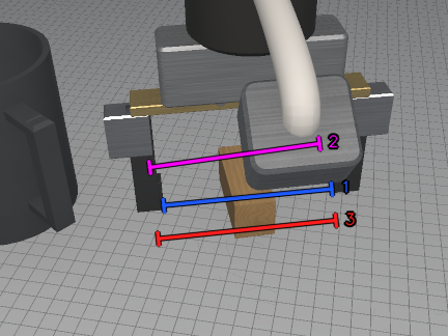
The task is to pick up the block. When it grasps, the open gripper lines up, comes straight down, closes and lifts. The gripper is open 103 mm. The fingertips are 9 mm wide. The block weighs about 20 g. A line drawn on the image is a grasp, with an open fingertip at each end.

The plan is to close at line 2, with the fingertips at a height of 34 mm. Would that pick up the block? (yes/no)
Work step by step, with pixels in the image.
Open fingertips: (149, 167) and (319, 143)
Way in: clear.
Between the pads: nothing. They close 9 mm short of it.
Answer: no
